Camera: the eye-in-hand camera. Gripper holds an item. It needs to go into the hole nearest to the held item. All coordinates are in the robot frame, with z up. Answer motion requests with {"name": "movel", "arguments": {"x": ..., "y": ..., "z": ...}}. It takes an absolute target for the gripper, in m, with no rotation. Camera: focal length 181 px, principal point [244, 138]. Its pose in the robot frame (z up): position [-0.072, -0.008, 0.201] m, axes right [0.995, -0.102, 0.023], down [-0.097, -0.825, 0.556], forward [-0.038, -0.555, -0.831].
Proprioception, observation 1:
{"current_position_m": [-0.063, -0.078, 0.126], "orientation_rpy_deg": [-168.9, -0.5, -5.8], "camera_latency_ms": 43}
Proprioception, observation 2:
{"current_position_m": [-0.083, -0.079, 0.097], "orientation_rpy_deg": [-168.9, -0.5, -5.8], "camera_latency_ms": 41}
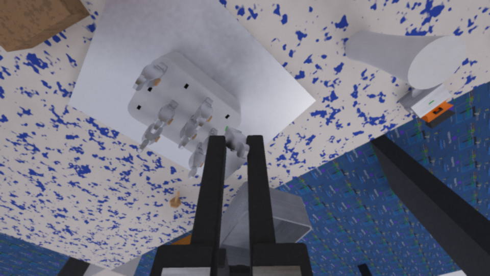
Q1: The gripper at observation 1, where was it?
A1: [-0.063, -0.078, 0.126]
